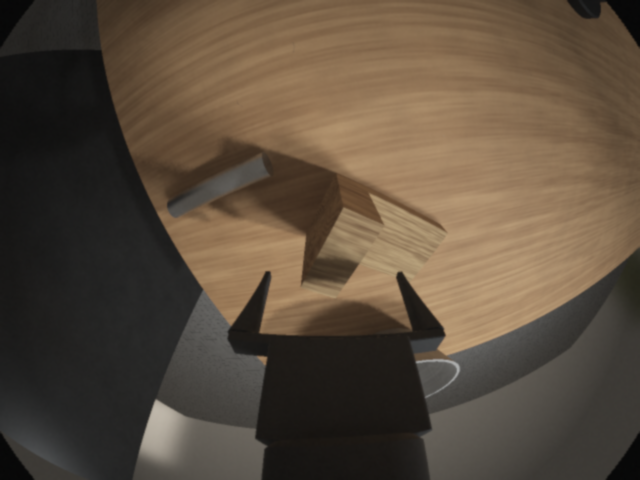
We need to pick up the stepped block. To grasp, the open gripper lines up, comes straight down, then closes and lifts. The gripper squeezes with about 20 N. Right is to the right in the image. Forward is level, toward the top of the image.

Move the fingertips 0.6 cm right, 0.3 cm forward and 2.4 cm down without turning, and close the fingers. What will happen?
It's held firmly, and lifts cleanly.

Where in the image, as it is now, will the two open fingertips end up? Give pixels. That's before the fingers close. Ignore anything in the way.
(284, 250) and (396, 251)

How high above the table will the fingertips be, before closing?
2.2 cm

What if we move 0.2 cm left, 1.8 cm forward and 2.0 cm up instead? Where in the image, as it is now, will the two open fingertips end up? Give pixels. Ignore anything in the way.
(258, 273) and (407, 273)

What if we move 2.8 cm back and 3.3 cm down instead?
(281, 274) and (381, 274)

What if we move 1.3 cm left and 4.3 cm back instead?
(263, 314) and (370, 315)

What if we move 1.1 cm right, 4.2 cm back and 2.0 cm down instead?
(294, 296) and (393, 295)
